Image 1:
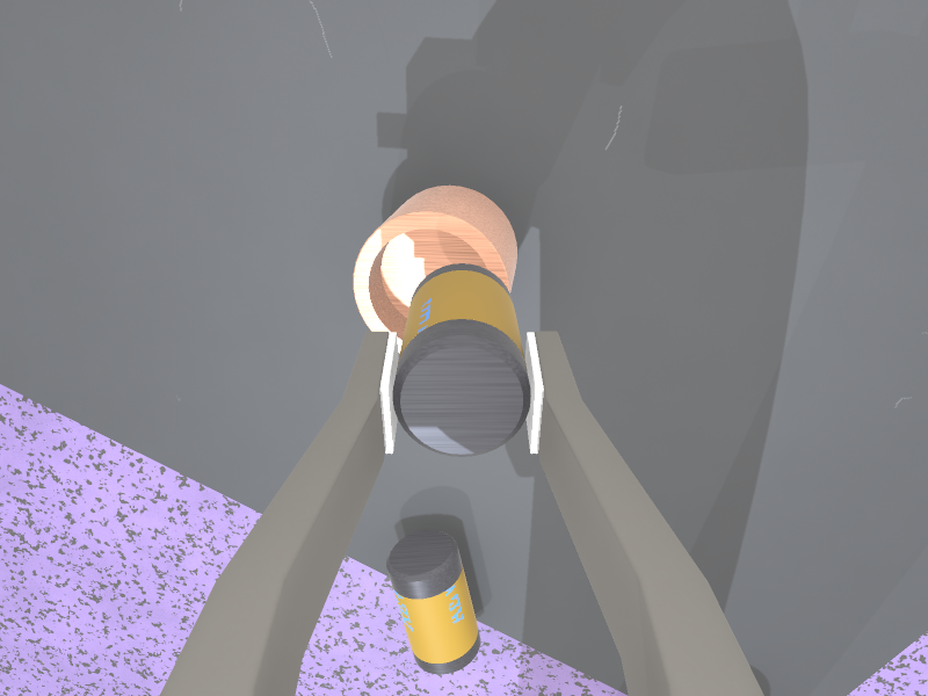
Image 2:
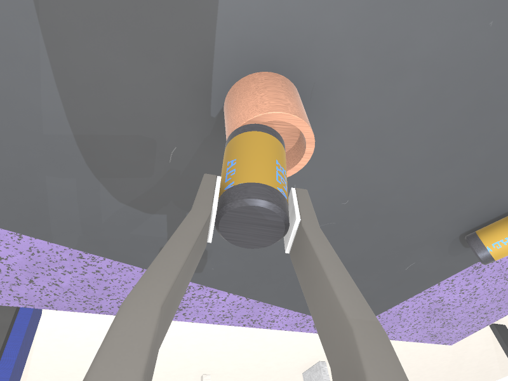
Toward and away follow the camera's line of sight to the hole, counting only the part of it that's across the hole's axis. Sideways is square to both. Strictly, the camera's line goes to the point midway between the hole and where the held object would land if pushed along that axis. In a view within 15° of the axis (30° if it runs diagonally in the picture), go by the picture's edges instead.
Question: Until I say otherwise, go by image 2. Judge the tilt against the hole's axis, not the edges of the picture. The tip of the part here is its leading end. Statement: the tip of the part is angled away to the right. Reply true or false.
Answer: true
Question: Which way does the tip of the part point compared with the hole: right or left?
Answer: Right
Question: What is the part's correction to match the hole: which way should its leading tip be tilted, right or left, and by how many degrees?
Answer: Left, 7.3 degrees
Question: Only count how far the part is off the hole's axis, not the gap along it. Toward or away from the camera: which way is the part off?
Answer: Toward the camera
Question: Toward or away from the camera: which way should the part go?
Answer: Away from the camera
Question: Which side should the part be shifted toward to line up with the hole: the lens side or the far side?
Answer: the far side
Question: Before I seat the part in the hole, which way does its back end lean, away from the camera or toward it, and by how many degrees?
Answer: Toward the camera, by 3.0 degrees.
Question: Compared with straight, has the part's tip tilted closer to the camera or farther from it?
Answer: Farther from the camera.
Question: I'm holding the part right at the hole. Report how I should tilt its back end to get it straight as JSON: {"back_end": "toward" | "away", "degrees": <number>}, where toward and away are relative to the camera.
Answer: {"back_end": "away", "degrees": 3.0}
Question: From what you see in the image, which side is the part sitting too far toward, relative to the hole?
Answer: The left
